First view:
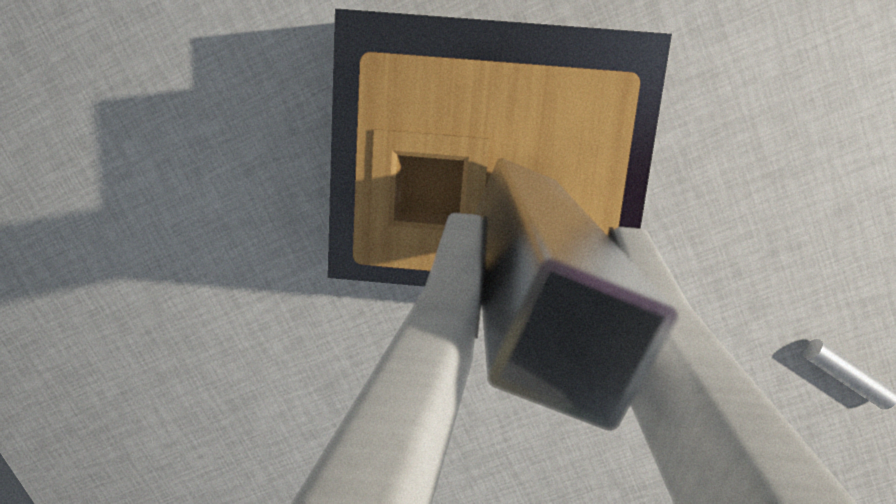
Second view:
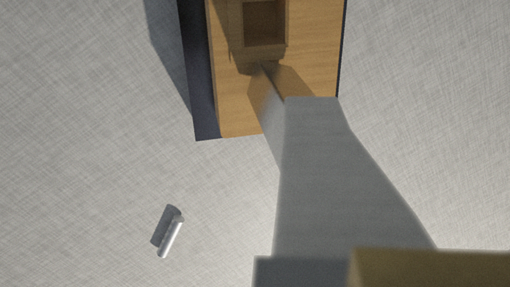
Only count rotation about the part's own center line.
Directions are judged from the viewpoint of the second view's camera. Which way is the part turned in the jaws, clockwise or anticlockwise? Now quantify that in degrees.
clockwise, 18 deg
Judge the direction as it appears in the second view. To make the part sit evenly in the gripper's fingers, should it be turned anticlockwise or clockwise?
anticlockwise
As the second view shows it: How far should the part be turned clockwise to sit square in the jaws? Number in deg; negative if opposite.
-18
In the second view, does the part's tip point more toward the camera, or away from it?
away
